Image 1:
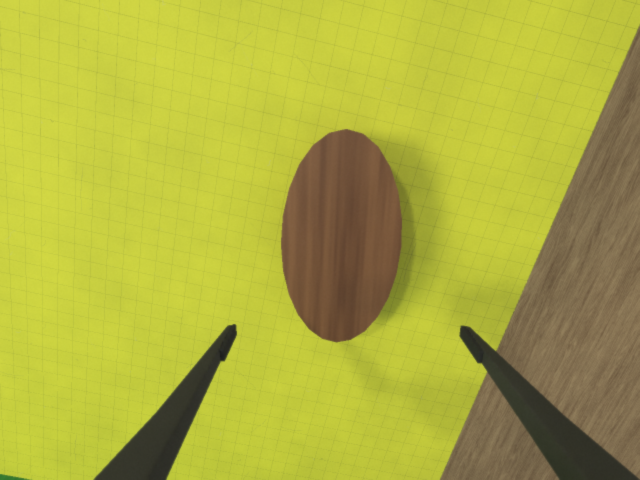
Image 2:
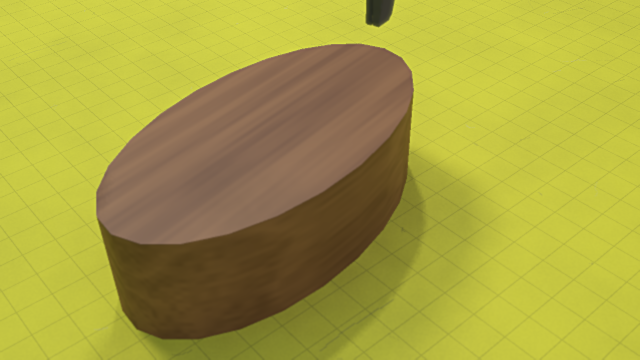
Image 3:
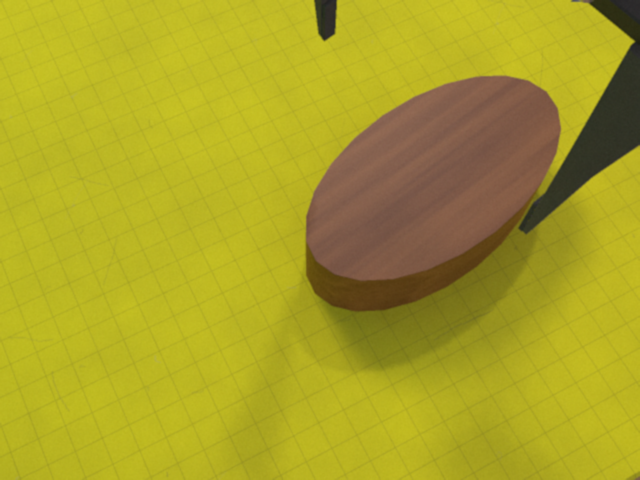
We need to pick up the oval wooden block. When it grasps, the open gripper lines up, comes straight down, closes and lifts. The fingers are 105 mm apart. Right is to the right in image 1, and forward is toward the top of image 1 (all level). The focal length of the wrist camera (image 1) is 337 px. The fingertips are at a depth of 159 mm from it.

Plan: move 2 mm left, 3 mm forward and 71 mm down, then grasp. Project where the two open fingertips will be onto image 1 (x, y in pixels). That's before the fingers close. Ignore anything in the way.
(260, 269) and (416, 269)

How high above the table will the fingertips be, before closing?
34 mm

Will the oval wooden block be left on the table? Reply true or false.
false

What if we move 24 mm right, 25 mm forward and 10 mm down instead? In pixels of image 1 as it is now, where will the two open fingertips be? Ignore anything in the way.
(288, 272) and (508, 272)

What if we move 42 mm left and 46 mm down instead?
(187, 288) and (360, 288)

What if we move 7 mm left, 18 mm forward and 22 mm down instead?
(231, 275) and (433, 276)

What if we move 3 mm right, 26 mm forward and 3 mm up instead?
(237, 281) and (476, 281)

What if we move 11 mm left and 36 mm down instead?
(233, 295) and (415, 296)

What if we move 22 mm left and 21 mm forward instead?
(185, 288) and (416, 288)

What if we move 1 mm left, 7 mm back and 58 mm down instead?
(258, 290) and (422, 290)

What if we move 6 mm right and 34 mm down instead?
(262, 297) and (447, 297)
